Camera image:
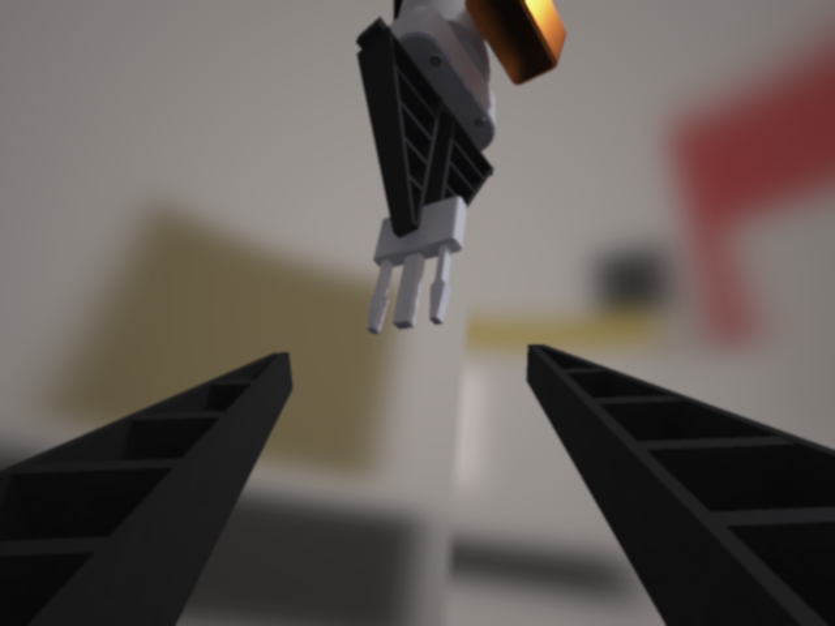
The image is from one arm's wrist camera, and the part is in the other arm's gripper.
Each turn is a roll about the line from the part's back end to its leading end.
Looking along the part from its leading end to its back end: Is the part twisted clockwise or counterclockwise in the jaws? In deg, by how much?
clockwise, 8.9 degrees
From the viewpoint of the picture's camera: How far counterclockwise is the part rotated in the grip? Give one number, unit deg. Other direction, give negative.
-8.9
